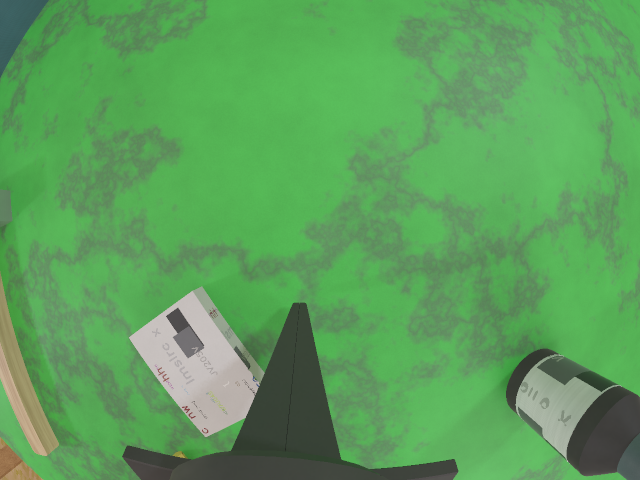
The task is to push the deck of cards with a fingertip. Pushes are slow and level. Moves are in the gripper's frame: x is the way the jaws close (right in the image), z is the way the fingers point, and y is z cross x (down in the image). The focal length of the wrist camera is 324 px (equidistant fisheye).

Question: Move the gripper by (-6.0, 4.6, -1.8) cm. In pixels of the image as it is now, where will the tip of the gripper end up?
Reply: (206, 376)

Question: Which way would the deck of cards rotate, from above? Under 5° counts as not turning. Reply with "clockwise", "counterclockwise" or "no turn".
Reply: clockwise
